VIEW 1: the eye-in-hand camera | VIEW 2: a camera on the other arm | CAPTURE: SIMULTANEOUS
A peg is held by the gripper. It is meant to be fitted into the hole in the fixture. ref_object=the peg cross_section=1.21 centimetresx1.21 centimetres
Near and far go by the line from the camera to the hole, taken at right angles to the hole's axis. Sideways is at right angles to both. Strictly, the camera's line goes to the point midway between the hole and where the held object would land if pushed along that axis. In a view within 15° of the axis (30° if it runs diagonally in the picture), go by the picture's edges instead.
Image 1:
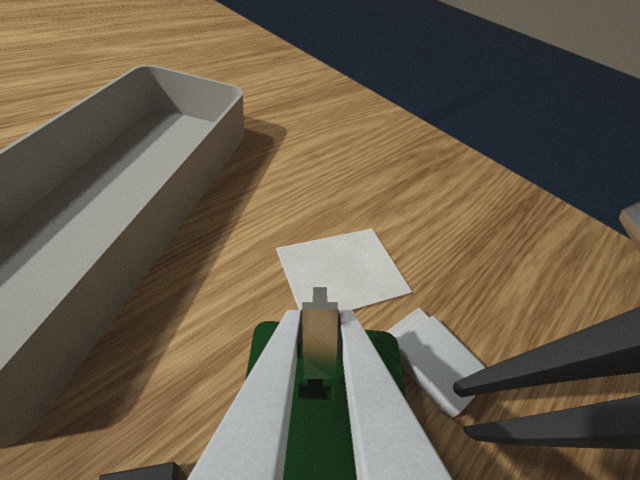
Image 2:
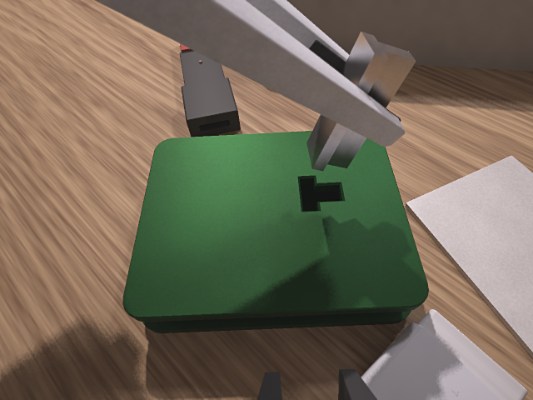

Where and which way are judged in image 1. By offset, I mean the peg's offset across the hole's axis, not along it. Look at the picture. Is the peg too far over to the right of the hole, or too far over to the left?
left
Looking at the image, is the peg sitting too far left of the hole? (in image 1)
Yes
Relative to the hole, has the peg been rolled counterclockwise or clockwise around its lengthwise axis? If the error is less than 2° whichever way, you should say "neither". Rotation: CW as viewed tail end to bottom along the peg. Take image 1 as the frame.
neither
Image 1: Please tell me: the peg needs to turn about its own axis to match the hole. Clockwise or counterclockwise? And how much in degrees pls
0.0°
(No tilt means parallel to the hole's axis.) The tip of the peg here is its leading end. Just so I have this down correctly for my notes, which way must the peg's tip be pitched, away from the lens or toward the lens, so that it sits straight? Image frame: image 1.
Away
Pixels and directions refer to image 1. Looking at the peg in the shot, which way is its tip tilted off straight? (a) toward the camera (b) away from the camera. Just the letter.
a
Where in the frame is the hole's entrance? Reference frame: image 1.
(316, 381)
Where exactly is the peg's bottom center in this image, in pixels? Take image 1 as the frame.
(320, 366)
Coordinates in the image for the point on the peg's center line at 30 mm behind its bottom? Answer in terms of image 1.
(320, 307)
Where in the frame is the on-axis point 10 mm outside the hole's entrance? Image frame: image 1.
(319, 373)
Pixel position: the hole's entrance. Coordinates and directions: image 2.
(321, 192)
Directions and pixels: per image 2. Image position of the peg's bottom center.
(327, 159)
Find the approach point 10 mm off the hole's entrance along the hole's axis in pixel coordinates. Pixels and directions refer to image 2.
(324, 174)
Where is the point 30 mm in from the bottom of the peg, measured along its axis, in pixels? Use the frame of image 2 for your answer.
(379, 68)
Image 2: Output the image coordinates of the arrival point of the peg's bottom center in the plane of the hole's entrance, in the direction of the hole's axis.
(322, 190)
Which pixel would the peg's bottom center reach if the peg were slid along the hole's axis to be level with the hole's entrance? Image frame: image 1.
(314, 379)
